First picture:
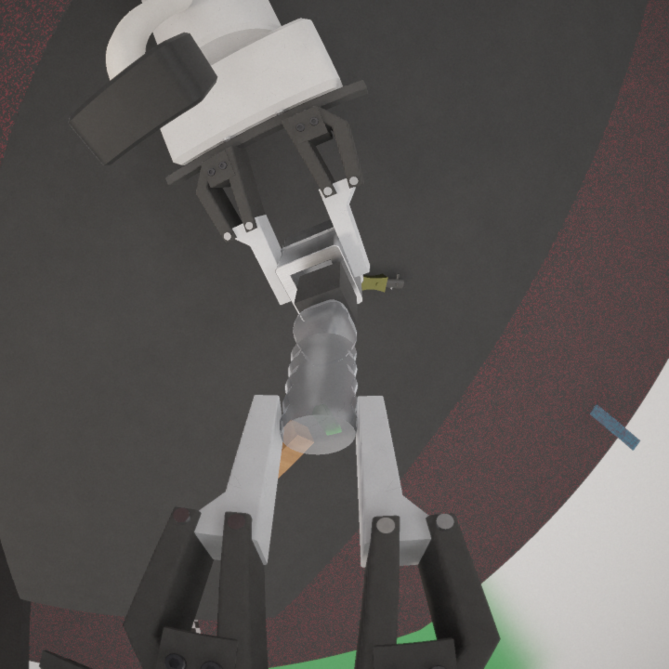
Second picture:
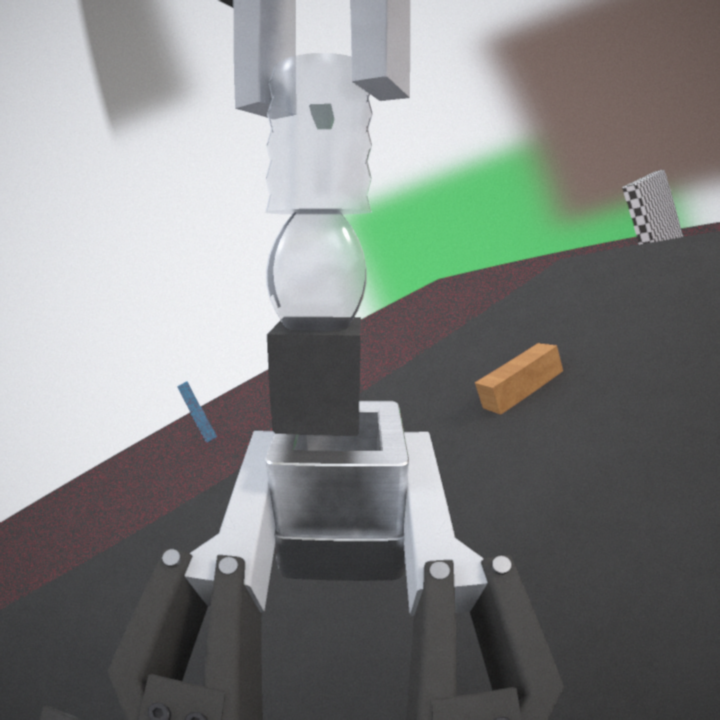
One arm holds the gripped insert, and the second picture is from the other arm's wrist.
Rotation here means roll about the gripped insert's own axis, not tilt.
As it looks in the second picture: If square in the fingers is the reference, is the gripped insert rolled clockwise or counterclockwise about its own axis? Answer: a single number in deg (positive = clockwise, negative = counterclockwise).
-23
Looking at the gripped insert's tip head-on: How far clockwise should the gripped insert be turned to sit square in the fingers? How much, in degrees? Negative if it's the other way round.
-23
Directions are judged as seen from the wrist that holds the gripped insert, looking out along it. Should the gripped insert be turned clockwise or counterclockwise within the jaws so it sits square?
clockwise
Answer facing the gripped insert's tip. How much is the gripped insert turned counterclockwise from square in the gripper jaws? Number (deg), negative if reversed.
-23
